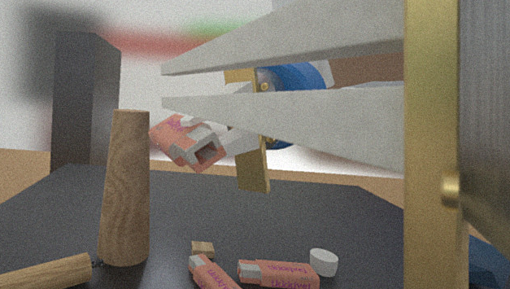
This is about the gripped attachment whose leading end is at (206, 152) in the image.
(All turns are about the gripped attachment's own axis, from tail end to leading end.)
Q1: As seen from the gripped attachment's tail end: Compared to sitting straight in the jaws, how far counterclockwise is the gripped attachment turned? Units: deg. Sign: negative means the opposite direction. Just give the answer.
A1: -20.8
